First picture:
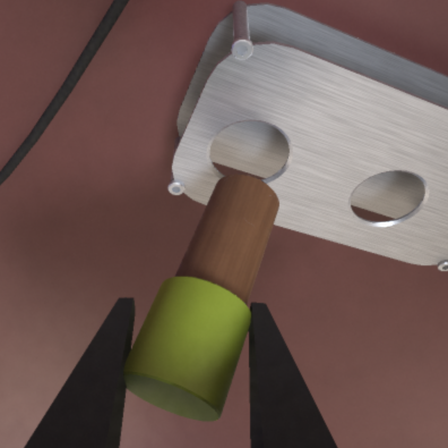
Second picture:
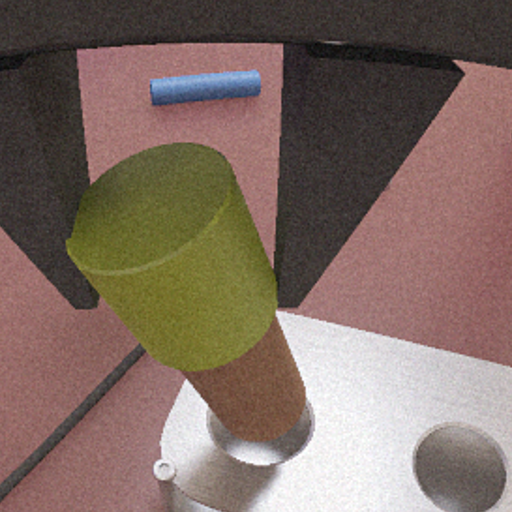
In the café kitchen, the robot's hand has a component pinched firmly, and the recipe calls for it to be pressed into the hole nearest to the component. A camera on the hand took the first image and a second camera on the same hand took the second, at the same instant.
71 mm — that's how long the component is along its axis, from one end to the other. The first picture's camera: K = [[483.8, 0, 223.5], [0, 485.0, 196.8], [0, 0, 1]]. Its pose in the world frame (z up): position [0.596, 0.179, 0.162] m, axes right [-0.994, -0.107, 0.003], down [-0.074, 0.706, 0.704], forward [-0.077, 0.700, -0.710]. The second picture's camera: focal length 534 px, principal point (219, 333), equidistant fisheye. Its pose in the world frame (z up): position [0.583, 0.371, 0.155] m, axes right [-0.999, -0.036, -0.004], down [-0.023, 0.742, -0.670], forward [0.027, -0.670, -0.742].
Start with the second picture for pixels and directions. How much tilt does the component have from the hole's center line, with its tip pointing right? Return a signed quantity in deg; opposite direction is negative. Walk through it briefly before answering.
Tip at (263, 402)
50 mm back along its center line: (193, 283)
If it were straight, that would be at (278, 246)
The difference has a component of 80.3 px left
At about 5.54 px/mm, that's 80.3 / 5.54 = 14.5 mm
Its tail end leans asin(14.5 / 50) = 17° that way, so its tip points right
Final answer: 17

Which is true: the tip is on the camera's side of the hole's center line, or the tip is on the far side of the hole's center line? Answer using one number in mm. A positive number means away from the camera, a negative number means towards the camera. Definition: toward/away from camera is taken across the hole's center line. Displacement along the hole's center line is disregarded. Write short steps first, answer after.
The second picture: tip at (263, 402), hole at (261, 418)
The first picture: tip at (248, 193), hole at (249, 155)
Let g be the gap along the axis, d the offset away from the second picture's camera, and s the offset to the right in the second picture
s ≈ 0.2 mm
In the second picture it looks 3.9 mm out along the axis: 0.55 g + 0.84 d = 3.9
In the first picture it looks 12.9 mm out along the axis: 0.64 g - 0.73 d + 0.22 s = 12.9
Solving: g = 14.5 mm, d = -4.9 mm
Final answer: -4.9

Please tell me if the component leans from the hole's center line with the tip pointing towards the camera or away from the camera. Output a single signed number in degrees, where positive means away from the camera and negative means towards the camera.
11
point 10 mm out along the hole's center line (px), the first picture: (250, 174)
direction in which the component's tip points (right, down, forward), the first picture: [0.32, -0.74, 0.59]
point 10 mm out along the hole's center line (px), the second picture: (263, 397)
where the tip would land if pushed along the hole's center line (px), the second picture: (260, 432)
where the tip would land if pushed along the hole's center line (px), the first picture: (246, 165)
